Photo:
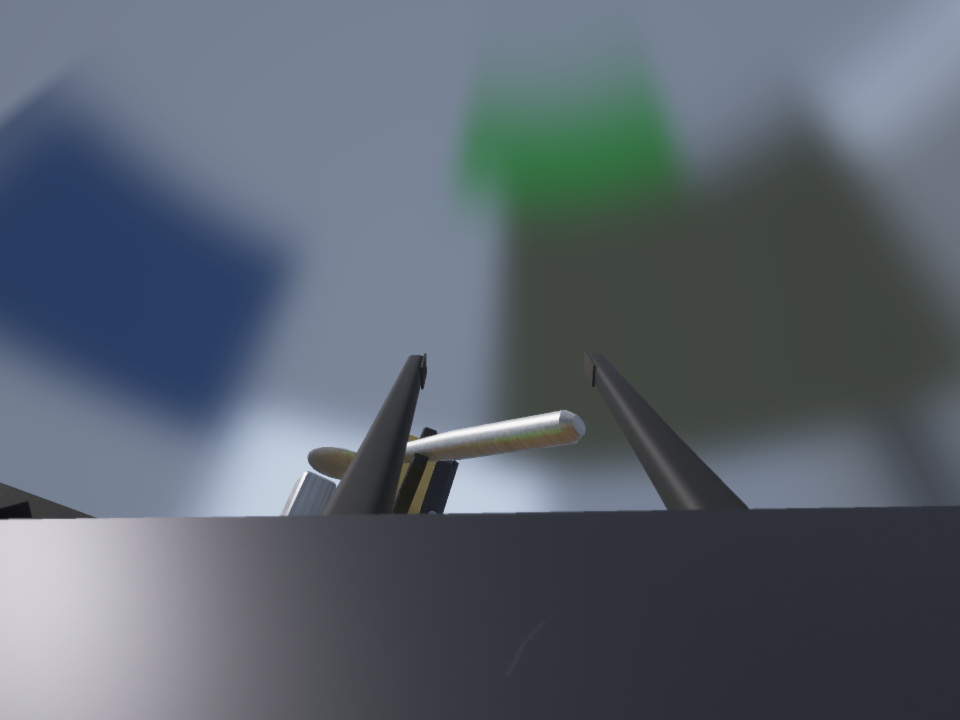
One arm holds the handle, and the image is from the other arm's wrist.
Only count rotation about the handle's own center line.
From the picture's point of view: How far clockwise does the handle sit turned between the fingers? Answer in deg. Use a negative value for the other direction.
5
